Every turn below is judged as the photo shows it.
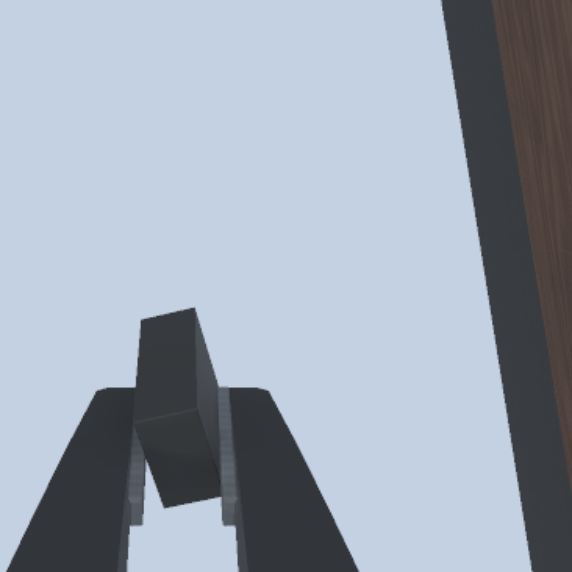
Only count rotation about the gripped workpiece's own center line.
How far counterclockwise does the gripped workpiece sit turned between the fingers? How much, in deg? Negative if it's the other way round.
15
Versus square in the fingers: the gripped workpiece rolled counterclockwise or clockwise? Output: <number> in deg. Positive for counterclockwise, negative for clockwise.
15
